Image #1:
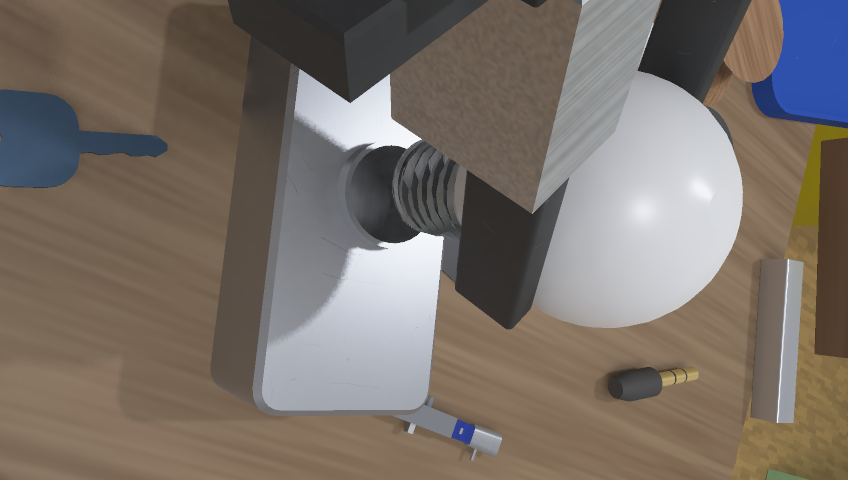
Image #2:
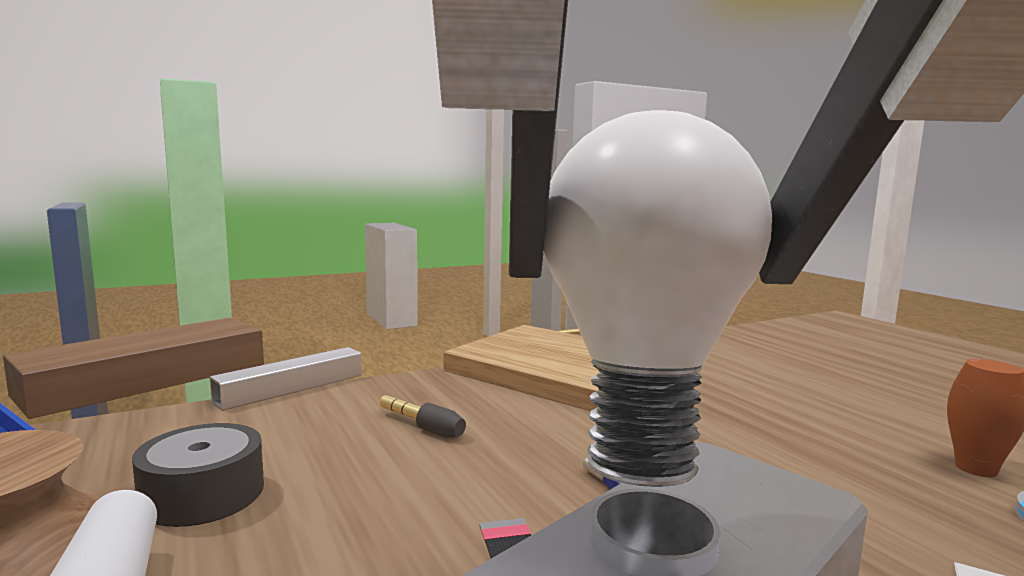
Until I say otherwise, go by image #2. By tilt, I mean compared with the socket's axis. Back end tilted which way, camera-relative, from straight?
Away from the camera.

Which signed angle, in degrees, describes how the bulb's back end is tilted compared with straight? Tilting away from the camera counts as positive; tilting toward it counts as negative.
+8°

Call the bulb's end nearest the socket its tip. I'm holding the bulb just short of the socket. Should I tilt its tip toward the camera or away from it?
Away from the camera.

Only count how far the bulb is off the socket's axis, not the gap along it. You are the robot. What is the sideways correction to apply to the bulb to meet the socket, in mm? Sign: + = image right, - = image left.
+3.8 mm
